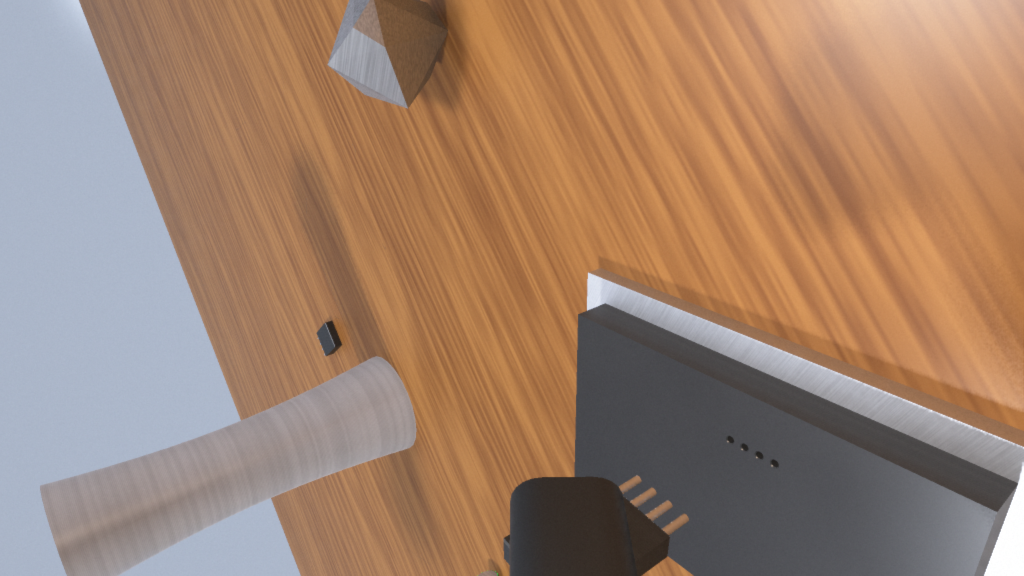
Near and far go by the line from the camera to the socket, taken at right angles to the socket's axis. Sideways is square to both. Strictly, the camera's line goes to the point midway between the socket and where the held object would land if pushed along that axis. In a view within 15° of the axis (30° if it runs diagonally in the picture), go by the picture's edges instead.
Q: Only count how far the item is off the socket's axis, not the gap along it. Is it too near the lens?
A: Yes

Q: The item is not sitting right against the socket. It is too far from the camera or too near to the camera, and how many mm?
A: Too near to the camera, by 13 mm.

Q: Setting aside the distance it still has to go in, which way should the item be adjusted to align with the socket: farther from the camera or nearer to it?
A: Farther

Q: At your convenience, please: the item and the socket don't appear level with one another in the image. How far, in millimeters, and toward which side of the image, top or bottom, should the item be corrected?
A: Toward the bottom, 3 mm

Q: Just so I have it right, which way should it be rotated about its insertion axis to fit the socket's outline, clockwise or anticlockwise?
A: Anticlockwise

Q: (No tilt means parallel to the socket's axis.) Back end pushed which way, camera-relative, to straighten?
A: Toward the camera.

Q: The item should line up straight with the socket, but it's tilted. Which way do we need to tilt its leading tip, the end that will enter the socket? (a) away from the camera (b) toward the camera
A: a
